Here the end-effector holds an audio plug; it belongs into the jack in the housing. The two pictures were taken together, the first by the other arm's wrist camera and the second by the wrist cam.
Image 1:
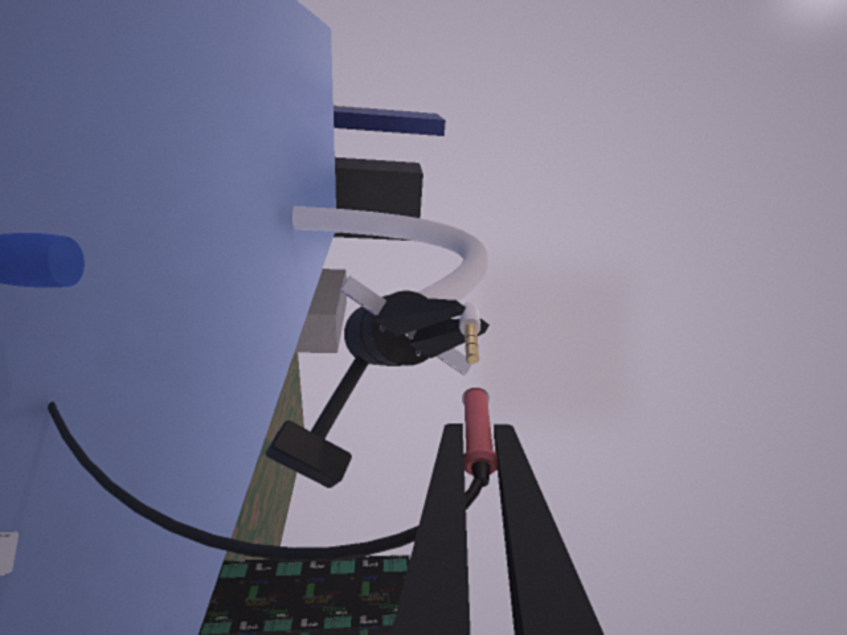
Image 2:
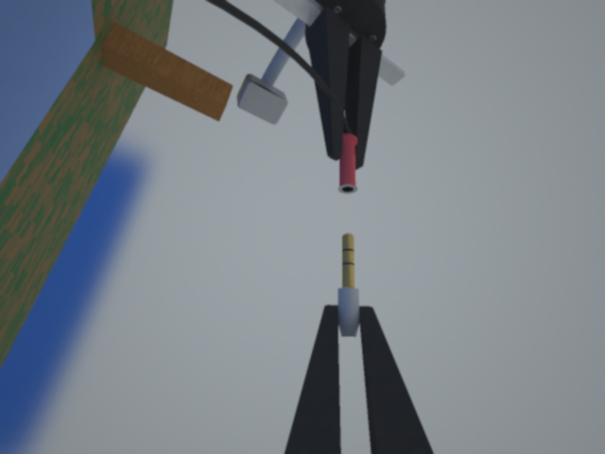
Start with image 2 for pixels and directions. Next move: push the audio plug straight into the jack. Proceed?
Yes. It's lined up and straight, so guide it straight in.
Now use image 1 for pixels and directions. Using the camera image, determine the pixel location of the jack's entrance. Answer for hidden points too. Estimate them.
(475, 398)
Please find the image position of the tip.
(472, 359)
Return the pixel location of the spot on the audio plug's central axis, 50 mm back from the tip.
(469, 310)
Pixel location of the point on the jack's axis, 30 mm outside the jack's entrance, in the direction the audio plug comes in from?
(472, 357)
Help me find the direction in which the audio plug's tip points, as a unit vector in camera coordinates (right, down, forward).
[-0.05, 0.48, -0.88]
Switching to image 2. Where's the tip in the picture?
(347, 234)
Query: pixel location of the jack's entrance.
(347, 189)
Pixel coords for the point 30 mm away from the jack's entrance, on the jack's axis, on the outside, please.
(347, 237)
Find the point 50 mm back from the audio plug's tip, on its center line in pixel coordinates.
(348, 330)
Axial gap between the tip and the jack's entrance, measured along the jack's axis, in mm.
28.1 mm
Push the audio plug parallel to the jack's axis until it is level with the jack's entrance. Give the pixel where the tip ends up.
(347, 189)
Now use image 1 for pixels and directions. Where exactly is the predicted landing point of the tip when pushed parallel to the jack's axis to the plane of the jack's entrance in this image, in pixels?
(475, 398)
